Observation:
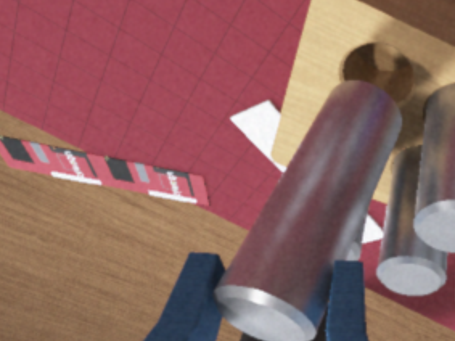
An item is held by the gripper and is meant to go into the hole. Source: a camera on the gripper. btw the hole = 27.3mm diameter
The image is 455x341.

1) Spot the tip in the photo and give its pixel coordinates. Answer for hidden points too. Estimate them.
(365, 111)

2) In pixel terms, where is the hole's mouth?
(377, 78)

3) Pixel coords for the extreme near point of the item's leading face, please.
(371, 84)

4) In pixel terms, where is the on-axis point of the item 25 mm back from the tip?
(341, 160)

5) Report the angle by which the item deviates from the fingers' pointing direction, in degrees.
14 deg

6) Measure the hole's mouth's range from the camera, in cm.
19.4 cm

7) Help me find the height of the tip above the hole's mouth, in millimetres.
22.9 mm

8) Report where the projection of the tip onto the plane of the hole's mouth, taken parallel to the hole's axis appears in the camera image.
(374, 71)

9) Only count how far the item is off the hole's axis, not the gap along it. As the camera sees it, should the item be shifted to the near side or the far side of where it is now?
the far side

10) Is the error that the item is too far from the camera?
No

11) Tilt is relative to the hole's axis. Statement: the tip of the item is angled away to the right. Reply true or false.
true

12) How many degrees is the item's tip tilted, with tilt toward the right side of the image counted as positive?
10°

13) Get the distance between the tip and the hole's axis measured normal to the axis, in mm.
3.1 mm
